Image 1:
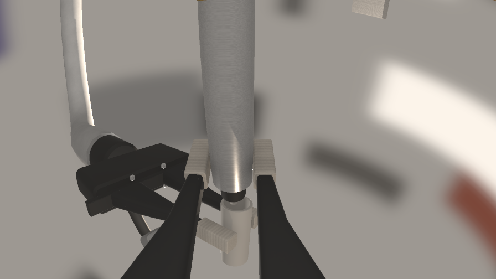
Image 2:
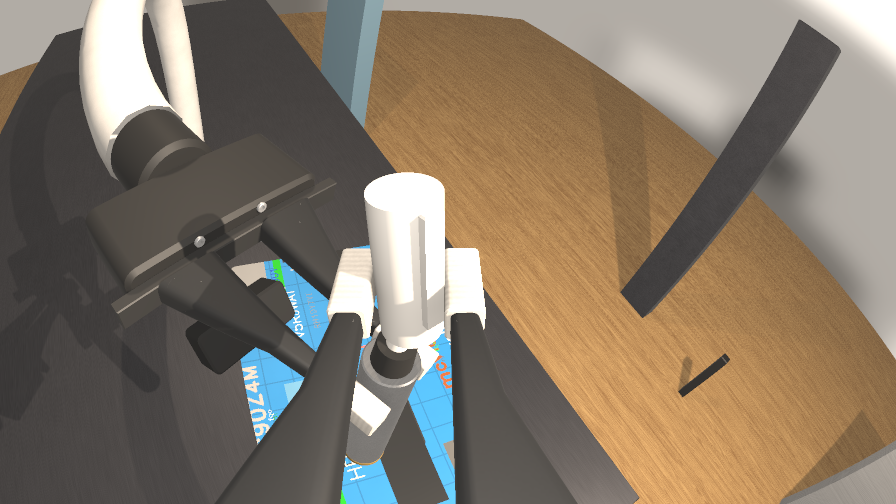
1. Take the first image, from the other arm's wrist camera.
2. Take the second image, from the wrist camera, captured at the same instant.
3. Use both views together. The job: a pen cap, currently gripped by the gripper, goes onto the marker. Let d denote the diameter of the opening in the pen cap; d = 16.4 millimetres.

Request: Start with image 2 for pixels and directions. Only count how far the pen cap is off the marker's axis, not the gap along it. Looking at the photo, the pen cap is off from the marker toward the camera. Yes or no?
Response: No
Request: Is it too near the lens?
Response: No
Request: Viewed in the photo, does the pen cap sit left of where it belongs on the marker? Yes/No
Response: No
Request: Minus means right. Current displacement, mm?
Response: -2.5 mm
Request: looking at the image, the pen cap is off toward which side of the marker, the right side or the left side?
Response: the right side
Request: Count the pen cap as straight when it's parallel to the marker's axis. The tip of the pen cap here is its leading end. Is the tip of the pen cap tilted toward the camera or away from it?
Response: toward
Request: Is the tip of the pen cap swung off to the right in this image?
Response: Yes.
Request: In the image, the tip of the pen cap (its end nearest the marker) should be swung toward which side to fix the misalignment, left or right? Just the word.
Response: left
